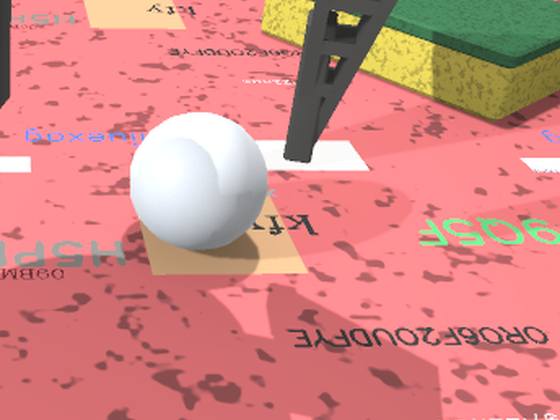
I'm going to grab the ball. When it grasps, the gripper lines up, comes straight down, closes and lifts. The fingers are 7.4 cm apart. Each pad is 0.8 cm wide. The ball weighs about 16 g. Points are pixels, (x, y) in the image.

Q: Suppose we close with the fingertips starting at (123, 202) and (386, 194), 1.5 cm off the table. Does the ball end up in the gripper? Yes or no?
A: Yes
